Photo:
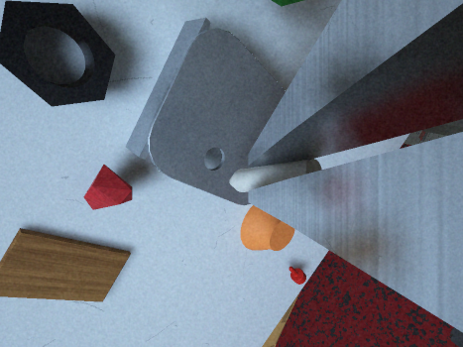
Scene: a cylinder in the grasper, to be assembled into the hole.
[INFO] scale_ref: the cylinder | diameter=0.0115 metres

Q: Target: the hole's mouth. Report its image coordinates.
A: (214, 159)

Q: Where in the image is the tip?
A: (232, 181)

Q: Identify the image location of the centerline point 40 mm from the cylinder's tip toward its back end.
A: (294, 175)

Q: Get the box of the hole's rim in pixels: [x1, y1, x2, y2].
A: [204, 147, 224, 170]

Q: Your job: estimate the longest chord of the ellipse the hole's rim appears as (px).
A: 24 px

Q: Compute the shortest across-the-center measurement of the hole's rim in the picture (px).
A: 20 px

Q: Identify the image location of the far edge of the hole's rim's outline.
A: (223, 163)

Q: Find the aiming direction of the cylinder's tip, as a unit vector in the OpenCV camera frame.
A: [-0.72, 0.00, 0.69]

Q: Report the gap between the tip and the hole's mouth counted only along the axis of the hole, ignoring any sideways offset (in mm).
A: 21.7 mm

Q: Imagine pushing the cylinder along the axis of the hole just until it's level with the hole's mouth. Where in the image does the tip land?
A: (210, 169)

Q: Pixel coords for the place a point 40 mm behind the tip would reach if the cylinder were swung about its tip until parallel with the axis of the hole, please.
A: (287, 211)

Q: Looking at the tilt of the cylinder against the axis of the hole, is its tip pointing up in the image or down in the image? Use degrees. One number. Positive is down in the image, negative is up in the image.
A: 21

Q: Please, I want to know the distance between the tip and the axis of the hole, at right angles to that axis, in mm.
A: 6.6 mm
